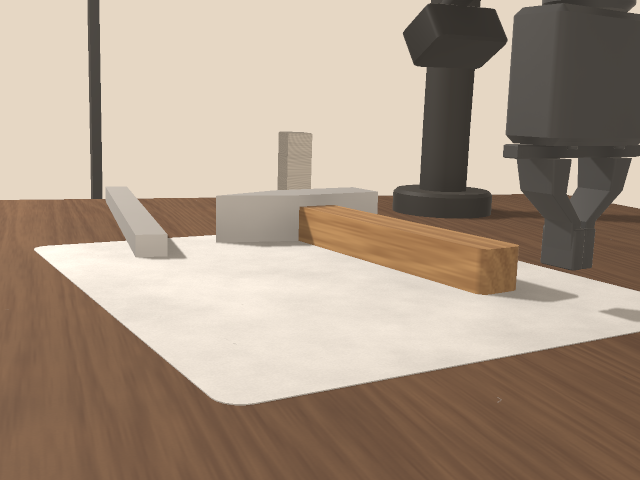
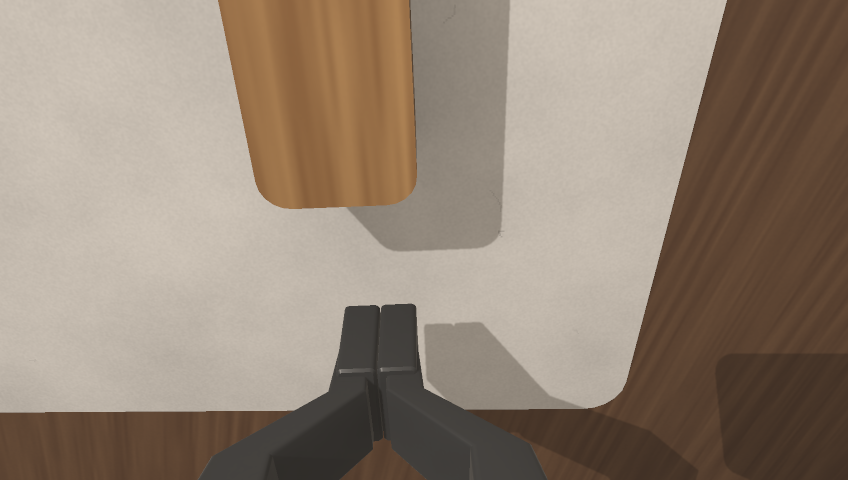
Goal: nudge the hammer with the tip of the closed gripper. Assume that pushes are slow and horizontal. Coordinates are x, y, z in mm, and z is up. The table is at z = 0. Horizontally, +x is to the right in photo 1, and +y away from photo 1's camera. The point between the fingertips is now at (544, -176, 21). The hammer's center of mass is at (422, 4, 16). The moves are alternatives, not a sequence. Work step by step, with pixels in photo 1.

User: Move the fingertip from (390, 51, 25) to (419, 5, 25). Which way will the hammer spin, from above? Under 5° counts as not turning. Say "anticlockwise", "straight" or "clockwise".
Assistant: Center of mass: (315, 215)
Path: (275, 193) to (311, 202)
Looking along the push, its line passes 2 mm right of the center of mass.
That leaves almost no lever to turn it.
Answer: straight

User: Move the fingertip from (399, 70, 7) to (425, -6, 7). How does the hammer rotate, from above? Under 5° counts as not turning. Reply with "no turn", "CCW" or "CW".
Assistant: Center of mass: (315, 215)
Path: (287, 214) to (319, 230)
The line of the push goes through the center of mass.
That leaves almost no lever to turn it.
Answer: no turn
